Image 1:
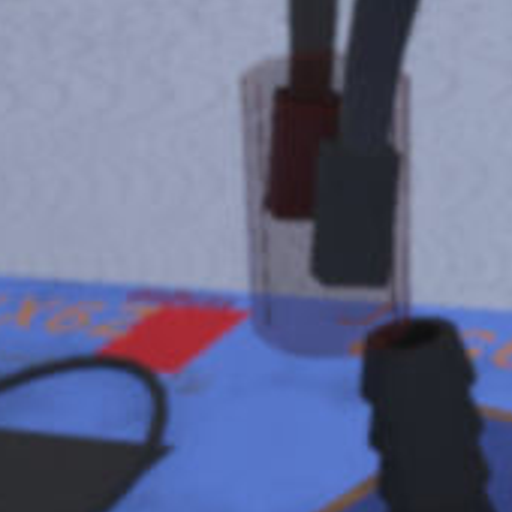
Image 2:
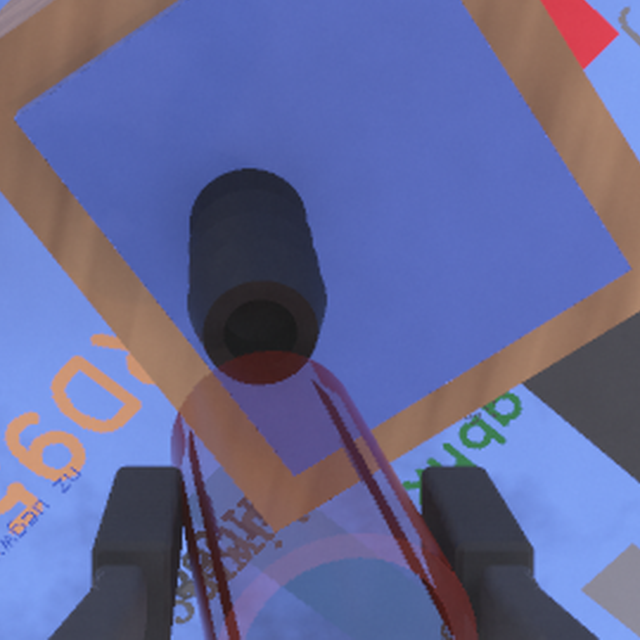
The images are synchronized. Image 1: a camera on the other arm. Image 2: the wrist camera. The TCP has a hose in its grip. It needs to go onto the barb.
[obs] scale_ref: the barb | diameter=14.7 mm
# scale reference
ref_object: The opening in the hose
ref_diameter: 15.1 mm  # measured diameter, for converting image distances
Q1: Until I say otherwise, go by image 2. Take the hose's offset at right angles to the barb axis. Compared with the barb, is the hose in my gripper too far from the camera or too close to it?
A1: It's too far from the camera.

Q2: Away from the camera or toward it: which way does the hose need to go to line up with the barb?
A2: toward

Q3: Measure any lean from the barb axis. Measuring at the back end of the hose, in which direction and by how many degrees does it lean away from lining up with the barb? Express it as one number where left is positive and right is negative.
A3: -8°

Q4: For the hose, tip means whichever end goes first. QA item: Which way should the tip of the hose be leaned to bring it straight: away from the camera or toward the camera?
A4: The tip should be leaned 6° toward the camera.

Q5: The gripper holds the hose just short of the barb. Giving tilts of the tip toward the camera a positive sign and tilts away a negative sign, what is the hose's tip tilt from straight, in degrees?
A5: -6°
